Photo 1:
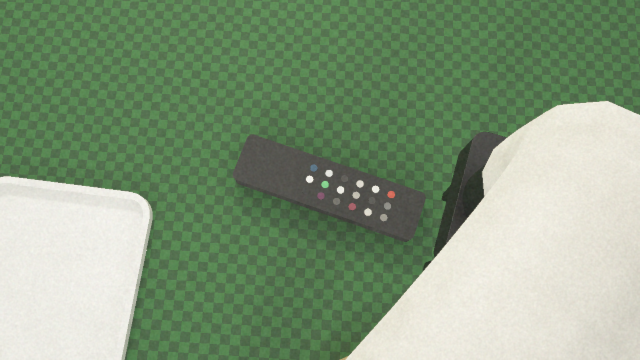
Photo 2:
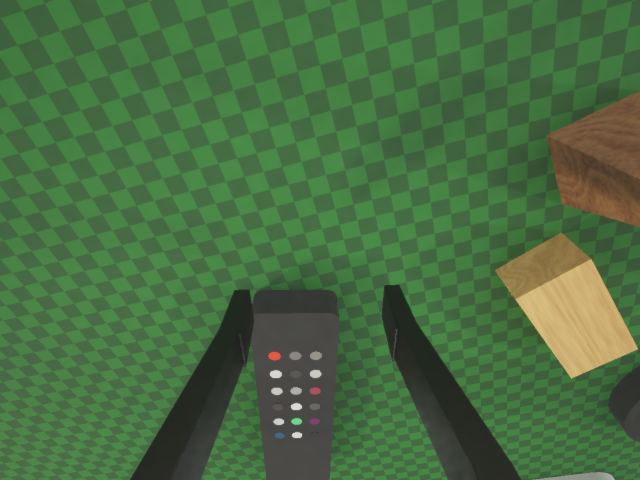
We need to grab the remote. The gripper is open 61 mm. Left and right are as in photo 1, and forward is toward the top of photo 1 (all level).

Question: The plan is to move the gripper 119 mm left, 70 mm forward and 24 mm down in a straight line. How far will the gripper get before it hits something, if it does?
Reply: About 106 mm
